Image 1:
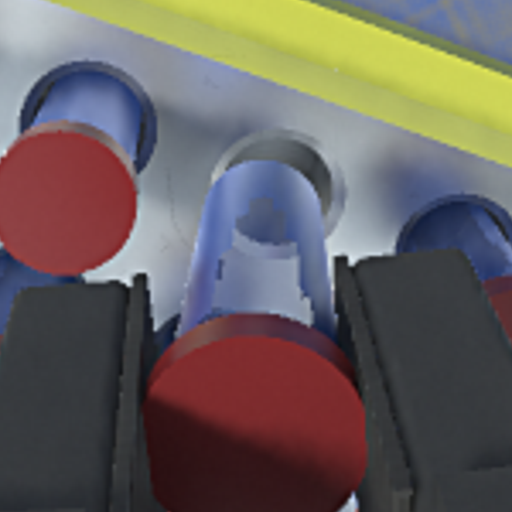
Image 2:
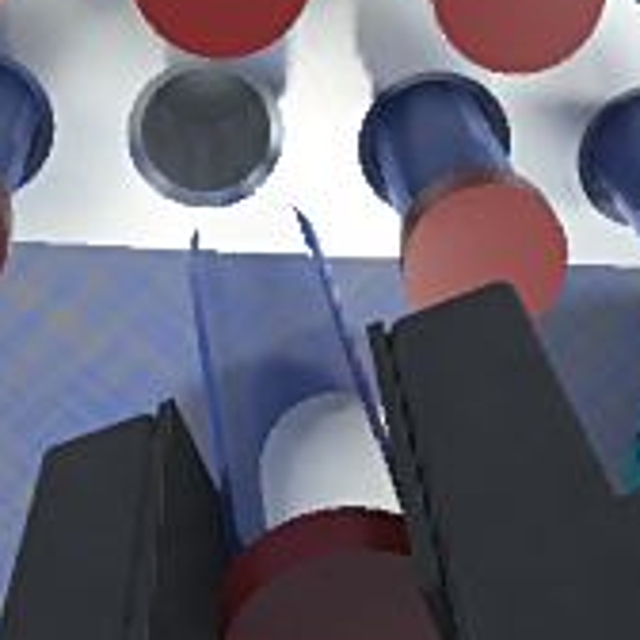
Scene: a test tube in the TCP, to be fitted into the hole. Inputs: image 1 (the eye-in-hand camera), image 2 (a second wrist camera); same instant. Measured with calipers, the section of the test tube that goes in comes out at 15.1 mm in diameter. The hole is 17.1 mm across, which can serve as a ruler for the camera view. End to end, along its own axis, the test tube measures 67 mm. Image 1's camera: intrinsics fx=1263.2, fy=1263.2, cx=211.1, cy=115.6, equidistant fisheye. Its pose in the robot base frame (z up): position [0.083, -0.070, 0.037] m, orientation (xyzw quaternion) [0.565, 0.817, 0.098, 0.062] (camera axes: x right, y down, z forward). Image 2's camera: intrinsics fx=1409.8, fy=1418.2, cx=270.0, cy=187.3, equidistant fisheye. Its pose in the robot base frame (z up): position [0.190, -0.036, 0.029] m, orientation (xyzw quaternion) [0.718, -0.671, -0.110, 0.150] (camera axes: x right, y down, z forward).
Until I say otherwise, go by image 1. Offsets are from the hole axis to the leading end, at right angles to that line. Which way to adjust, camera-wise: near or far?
Far.

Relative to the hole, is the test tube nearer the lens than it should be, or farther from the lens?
Nearer

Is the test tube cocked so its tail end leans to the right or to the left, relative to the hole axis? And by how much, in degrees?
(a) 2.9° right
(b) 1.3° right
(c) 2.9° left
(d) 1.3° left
c

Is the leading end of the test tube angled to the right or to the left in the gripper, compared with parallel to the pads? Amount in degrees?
Right, 3.2°

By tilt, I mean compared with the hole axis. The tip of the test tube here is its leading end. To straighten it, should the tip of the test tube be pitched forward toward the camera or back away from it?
The tip should be pitched forward toward the camera.

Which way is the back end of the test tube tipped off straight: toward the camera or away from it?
The back end is tipped toward the camera.

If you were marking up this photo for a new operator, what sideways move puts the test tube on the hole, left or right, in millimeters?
Right, 2.6 mm

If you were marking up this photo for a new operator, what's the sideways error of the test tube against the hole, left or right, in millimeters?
Left, 2.6 mm

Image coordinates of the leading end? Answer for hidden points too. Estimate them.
(262, 215)

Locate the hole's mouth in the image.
(277, 195)

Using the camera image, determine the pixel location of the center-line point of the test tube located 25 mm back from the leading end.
(259, 276)

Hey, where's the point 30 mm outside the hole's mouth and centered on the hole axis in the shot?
(292, 263)

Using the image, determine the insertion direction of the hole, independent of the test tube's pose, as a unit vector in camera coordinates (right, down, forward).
[-0.01, -0.23, 0.97]

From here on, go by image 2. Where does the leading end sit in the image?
(253, 252)

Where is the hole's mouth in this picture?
(206, 135)

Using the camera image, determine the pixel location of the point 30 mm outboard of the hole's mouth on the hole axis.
(206, 225)

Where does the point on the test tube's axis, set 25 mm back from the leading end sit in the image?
(279, 363)

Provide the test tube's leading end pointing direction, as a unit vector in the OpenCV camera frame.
[-0.11, -0.38, 0.92]

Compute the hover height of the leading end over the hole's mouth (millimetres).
27.6 mm

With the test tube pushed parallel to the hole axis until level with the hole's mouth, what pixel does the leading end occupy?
(246, 166)

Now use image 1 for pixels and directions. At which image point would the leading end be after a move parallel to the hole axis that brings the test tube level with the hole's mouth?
(253, 158)
